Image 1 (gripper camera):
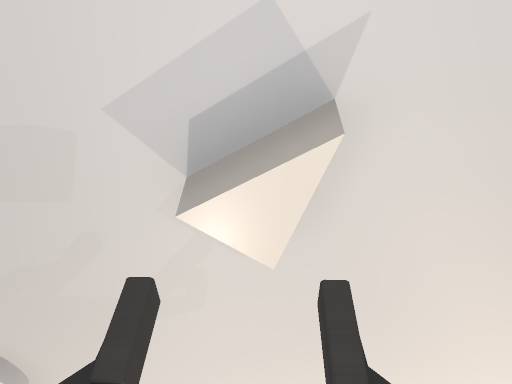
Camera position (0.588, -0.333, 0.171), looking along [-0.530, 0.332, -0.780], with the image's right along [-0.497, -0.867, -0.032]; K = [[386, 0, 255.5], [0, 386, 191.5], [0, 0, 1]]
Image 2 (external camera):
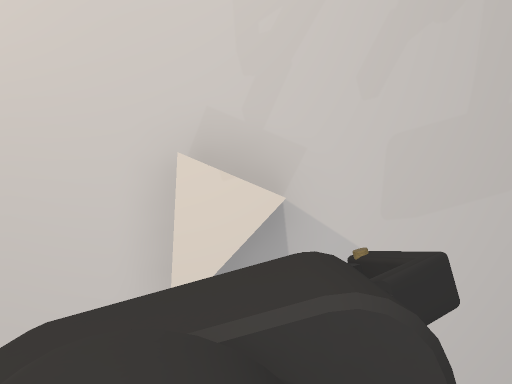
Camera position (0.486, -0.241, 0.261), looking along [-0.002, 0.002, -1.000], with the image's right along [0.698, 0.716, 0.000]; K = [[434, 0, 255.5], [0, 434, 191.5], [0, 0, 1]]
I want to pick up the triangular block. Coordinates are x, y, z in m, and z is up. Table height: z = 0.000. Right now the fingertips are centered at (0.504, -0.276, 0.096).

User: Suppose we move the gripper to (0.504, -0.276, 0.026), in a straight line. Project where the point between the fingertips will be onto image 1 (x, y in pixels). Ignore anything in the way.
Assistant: (248, 166)

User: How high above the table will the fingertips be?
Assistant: 0.026 m

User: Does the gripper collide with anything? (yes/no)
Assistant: yes
